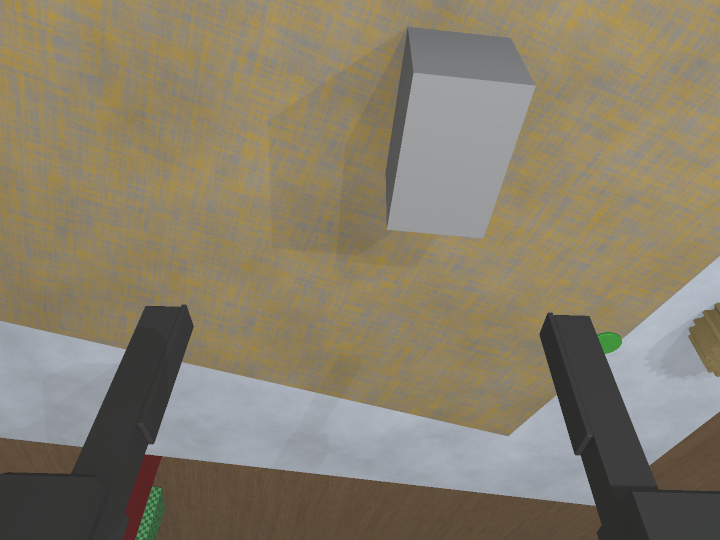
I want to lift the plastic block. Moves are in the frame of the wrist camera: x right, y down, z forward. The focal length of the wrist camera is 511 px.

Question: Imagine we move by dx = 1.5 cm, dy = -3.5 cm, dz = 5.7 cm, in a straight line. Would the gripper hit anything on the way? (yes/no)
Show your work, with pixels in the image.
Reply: Path of the gripper's tip: (365, 319) to (403, 218)
Height above the table: 11.6 cm to 5.0 cm
Nothing is in the way.
Answer: no

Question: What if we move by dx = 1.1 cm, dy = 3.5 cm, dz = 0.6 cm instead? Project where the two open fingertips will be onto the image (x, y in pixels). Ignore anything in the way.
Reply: (233, 431) and (573, 440)

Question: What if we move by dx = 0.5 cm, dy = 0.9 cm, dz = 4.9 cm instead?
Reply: (246, 327) and (509, 333)
